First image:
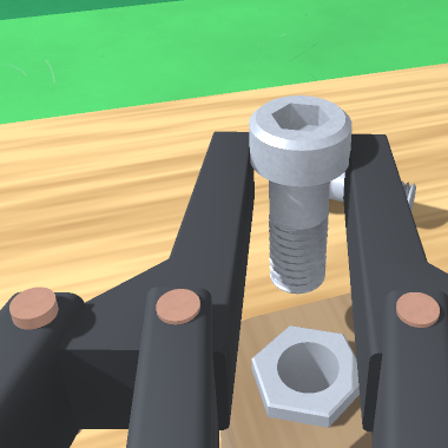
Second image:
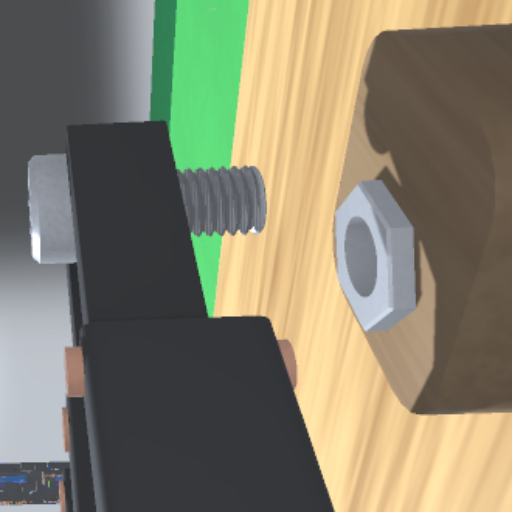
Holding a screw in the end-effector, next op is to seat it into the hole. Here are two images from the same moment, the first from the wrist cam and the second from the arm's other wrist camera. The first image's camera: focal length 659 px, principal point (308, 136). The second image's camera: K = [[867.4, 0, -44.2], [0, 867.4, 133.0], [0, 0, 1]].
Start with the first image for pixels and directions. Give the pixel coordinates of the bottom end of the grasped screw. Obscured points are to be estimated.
(297, 275)

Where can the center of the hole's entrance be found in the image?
(308, 366)

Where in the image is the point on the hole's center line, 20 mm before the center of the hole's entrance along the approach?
(311, 279)

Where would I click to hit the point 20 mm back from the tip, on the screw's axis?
(299, 182)

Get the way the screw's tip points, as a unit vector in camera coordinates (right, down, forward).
[-0.02, 0.85, 0.53]

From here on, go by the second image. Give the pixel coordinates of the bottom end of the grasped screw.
(257, 199)

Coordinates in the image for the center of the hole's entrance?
(360, 256)

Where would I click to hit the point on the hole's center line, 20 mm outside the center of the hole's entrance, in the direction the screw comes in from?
(204, 262)

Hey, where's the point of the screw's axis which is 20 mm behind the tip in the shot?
(114, 205)

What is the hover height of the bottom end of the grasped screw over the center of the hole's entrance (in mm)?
10.5 mm

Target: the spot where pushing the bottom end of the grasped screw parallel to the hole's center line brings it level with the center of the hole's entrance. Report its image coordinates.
(333, 196)

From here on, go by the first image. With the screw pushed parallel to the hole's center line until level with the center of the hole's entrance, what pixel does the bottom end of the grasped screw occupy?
(296, 317)

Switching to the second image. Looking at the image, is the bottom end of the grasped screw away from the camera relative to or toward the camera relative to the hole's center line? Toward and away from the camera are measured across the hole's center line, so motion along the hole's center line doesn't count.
away

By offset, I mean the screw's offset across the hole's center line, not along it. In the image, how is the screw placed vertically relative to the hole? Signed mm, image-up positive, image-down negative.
+8.2 mm

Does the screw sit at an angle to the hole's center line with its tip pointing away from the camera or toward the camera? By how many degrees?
0.0°

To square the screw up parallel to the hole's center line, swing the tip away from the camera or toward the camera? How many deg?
0.0°
